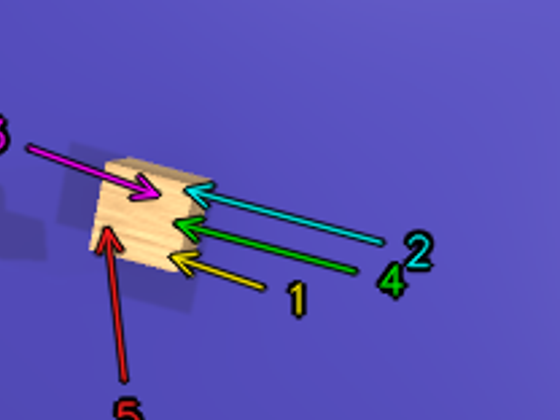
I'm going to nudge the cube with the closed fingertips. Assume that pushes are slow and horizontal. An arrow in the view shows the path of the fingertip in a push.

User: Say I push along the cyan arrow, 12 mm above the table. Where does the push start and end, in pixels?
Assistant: From [381, 242] to [188, 190]

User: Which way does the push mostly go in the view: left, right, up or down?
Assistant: left

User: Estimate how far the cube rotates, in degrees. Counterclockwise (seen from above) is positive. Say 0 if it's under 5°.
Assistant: 24
